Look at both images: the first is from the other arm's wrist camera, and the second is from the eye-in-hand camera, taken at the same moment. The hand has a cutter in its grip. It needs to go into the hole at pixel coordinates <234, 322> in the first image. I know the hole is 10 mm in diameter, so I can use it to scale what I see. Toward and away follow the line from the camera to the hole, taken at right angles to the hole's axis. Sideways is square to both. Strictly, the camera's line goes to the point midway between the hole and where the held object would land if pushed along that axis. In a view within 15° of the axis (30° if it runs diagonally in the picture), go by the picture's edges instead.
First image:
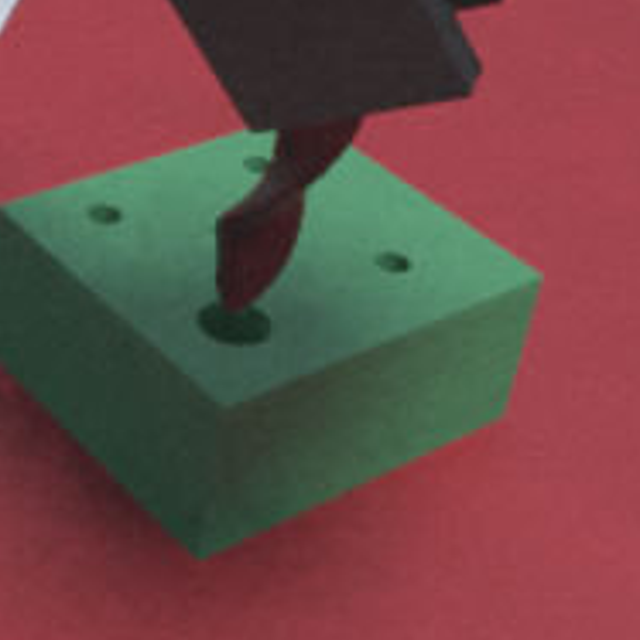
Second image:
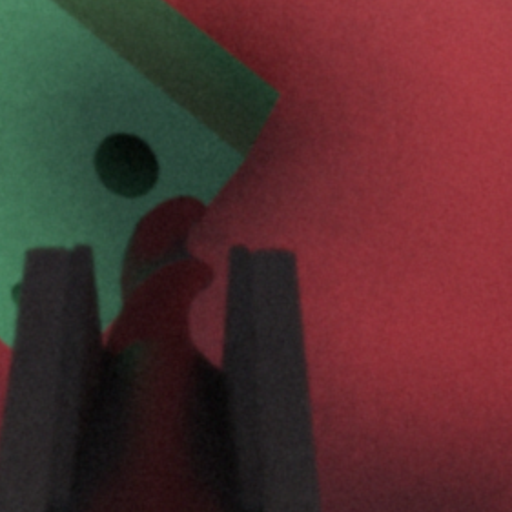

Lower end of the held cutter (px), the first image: (232, 280)
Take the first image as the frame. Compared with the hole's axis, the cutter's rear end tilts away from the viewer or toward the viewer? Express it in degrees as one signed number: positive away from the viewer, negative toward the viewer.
-18.6
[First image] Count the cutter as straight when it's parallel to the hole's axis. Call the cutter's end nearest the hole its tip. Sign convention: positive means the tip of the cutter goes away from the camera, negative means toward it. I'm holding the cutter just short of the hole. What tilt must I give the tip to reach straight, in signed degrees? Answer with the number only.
-18.6
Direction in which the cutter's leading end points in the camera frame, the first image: [-0.20, 0.61, 0.77]
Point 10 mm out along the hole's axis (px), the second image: (100, 196)
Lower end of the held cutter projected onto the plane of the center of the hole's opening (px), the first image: (216, 372)
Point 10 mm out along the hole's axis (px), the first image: (245, 260)
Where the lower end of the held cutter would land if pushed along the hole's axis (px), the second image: (200, 171)
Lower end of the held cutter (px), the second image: (170, 219)
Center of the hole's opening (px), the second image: (126, 165)
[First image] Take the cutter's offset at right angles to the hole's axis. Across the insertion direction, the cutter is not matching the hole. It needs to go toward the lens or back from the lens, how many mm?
Back from the lens, 11.0 mm.
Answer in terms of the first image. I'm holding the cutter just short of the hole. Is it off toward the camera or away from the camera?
It's off toward the camera.
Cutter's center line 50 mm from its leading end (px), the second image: (160, 406)
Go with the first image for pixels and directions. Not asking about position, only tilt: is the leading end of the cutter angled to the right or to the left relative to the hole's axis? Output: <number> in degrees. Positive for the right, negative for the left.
-10.3
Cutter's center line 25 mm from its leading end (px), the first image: (294, 155)
